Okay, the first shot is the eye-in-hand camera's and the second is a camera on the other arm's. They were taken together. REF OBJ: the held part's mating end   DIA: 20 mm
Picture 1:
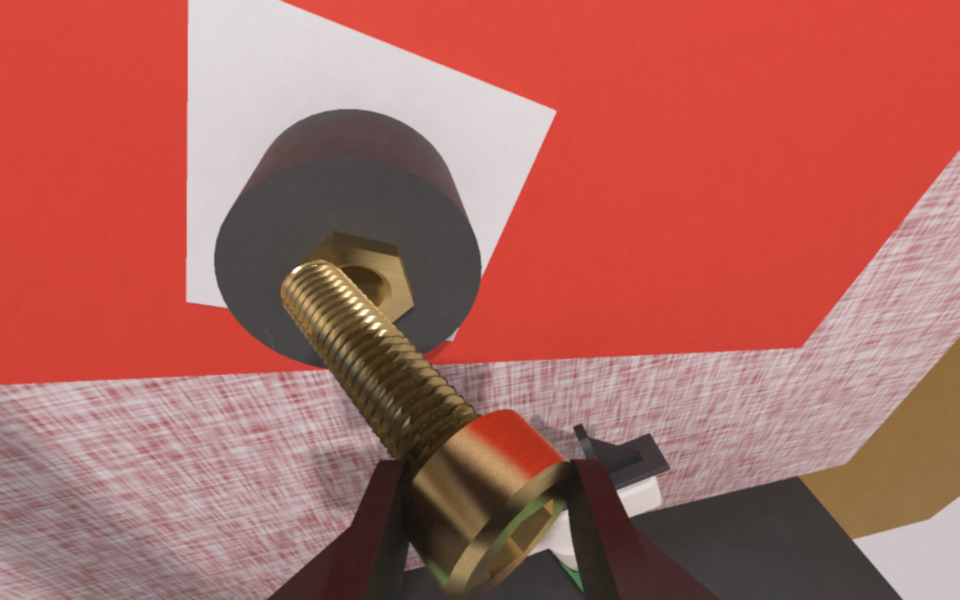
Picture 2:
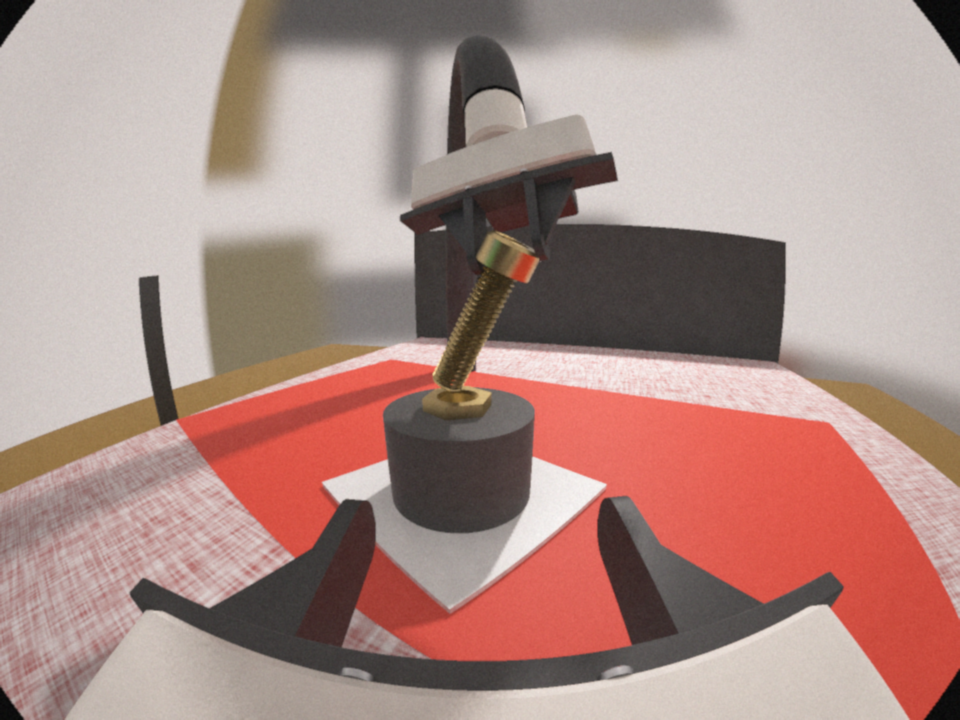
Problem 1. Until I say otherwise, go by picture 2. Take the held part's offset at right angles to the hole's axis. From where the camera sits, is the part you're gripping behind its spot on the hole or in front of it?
Behind
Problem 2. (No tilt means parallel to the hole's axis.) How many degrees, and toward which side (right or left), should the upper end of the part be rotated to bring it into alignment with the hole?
23.9° to the left
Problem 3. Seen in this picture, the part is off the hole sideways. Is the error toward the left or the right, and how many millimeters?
Toward the left, 6.1 mm
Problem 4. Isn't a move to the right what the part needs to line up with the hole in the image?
Yes
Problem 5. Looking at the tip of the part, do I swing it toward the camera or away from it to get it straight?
Toward
